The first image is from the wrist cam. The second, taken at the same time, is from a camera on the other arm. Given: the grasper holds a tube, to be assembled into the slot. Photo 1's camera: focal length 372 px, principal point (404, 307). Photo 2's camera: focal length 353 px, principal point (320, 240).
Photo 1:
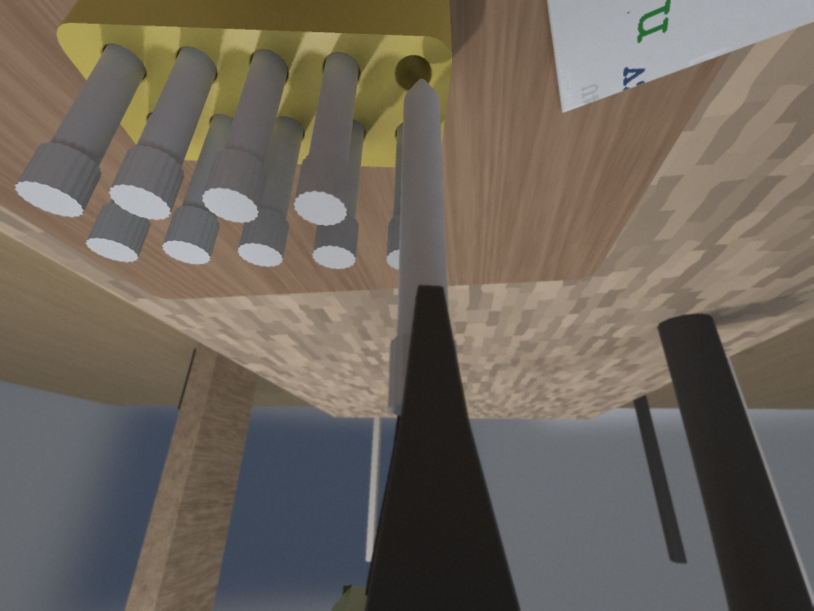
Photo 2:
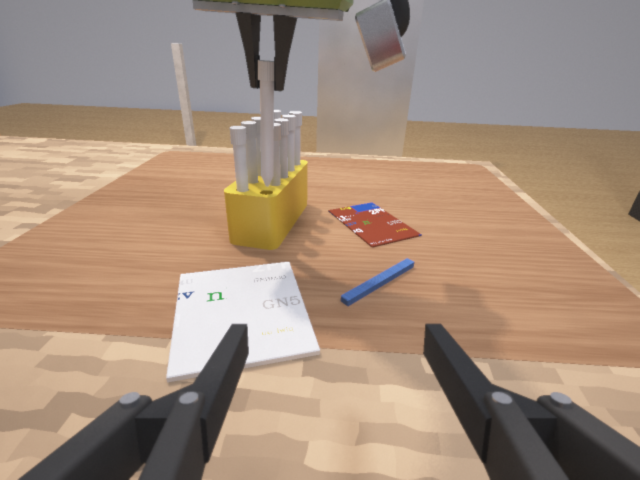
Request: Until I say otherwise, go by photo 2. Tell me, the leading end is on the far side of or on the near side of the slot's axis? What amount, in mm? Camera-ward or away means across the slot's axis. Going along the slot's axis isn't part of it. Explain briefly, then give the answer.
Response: Photo 2: leading end at (267, 186), slot at (266, 192)
Photo 1: leading end at (421, 83), slot at (413, 74)
Let g be the gap along the axis, d the offset away from photo 2's camera, and s the offset to the right in photo 2
s ≈ 0.9 mm
In photo 2 it looks 5.3 mm out along the axis: 0.93 g + 0.36 d = 5.3
In photo 1 it looks 2.6 mm across the axis (right is positive): -0.94 d - 0.35 s = 2.6
Solving: g = 6.9 mm, d = -3.1 mm
Answer: 3.1 mm to the near side
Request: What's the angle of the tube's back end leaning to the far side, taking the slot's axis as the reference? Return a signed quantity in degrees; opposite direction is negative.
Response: -1
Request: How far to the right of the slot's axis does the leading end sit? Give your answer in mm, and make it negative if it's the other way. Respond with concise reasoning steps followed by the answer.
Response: Leading end at (267, 186), slot at (266, 192)
Gap along the axis ≈ 6.9 mm
Pushed straight in, it lands at (267, 193)
Its miss has a component of 1.0 px right
Scale that way ≈ 1.12 px/mm
Offset = 1.0 / 1.12 = 0.9 mm
Answer: 0.9
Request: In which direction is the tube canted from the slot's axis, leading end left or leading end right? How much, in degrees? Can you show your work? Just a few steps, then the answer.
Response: Leading end at (267, 186)
50 mm back along its center line: (267, 128)
If it were straight, that would be at (264, 128)
The difference has a component of 2.5 px right
At about 1.23 px/mm, that's 2.5 / 1.23 = 2.0 mm
Its back end leans asin(2.0 / 50) = 2° that way, so its leading end points left
Answer: 2 deg left
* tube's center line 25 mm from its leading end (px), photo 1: (421, 137)
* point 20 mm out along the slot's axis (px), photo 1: (412, 117)
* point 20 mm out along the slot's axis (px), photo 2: (265, 170)
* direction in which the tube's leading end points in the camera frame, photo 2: [-0.07, 0.86, 0.50]
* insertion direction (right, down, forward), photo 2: [-0.03, 0.88, 0.48]
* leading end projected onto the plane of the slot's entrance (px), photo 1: (421, 68)
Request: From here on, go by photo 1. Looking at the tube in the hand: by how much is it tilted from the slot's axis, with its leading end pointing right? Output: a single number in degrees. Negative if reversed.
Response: -1
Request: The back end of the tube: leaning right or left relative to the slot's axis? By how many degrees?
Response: 1 deg right
